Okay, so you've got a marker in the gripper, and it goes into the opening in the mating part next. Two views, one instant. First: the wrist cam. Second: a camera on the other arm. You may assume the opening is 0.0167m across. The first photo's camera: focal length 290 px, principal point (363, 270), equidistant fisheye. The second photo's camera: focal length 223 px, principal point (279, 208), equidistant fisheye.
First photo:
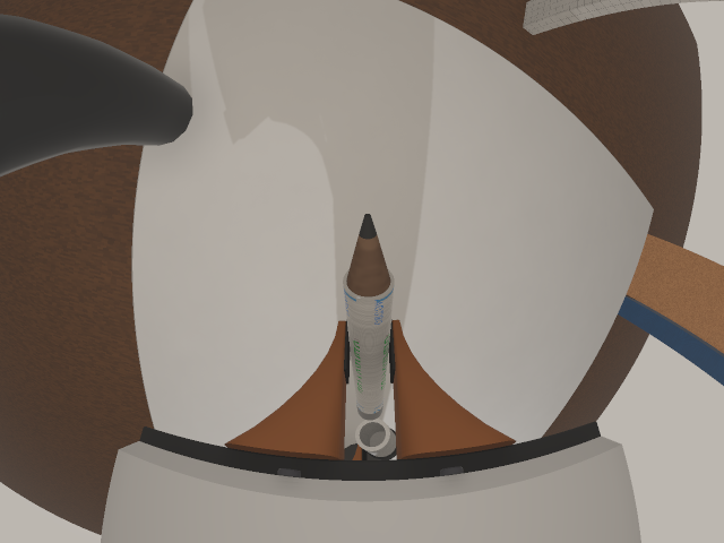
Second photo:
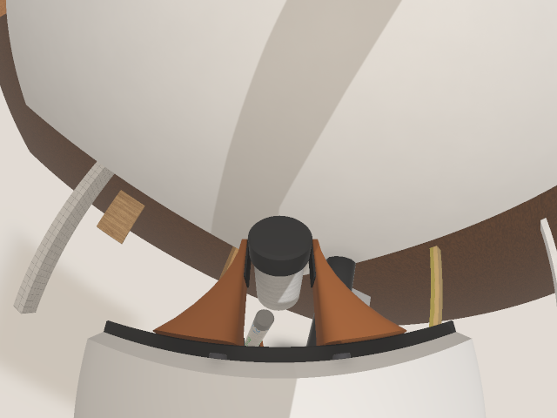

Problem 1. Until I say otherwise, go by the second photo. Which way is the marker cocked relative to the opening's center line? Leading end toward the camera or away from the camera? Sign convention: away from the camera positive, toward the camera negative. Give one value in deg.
-2
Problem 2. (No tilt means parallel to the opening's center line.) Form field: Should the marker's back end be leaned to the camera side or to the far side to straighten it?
The back end should be leaned 2° to the camera side.
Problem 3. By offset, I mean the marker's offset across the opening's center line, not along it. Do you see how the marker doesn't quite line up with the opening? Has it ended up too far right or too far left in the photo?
It's ended up too far left.
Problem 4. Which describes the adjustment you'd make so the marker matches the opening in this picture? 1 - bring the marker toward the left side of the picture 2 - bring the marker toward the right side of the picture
2
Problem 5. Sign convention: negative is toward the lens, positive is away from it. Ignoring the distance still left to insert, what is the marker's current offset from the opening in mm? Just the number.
4.6
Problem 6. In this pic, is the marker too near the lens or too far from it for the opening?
Too far
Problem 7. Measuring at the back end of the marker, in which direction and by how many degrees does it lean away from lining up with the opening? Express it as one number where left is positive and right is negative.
+13°
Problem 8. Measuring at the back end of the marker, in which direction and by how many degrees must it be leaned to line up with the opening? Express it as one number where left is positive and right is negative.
-13°
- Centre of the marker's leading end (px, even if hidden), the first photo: (370, 409)
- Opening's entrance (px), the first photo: (372, 434)
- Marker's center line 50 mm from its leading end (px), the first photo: (369, 363)
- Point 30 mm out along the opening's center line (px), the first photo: (360, 423)
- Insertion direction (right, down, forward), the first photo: [0.24, 0.68, 0.69]
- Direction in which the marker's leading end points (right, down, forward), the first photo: [0.02, 0.73, 0.68]
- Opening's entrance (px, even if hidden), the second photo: (278, 292)
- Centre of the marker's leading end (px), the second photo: (265, 317)
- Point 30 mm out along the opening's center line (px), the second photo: (277, 317)
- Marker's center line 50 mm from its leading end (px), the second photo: (253, 339)
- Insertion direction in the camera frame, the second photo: [0.02, -0.81, -0.58]
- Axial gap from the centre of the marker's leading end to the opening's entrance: 0.0386 m
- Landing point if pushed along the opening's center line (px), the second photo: (263, 285)
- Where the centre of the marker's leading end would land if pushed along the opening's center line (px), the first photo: (384, 426)
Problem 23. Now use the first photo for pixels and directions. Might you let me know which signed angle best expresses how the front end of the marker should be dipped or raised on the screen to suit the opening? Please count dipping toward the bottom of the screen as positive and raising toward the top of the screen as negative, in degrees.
-2°
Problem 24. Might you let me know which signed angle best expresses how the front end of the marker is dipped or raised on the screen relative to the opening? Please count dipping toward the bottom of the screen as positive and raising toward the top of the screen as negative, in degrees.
+2°
